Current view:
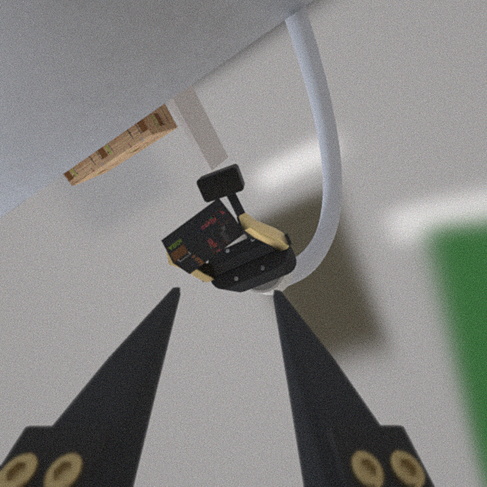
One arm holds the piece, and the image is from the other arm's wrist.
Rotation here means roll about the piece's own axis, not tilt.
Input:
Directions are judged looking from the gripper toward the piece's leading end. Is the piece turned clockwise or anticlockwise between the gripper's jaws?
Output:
clockwise
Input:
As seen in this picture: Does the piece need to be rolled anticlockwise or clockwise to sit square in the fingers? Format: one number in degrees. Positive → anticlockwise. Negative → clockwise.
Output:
-18
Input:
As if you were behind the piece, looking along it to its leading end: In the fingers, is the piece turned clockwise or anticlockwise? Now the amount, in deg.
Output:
clockwise, 18°
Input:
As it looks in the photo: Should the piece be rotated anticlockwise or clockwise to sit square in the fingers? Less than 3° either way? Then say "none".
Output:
clockwise
